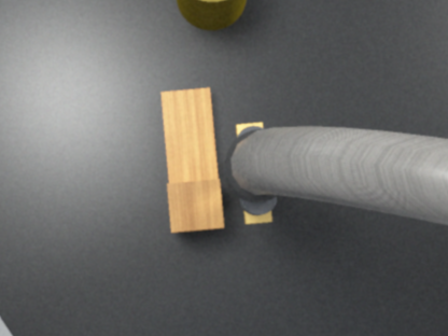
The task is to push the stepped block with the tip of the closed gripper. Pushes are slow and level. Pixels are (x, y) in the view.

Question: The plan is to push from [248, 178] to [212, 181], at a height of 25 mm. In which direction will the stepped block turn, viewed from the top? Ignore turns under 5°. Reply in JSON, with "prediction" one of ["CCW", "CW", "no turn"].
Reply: {"prediction": "no turn"}

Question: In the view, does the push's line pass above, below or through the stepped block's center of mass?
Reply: Through it

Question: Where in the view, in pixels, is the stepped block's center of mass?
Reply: [193, 183]

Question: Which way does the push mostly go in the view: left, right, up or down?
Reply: left
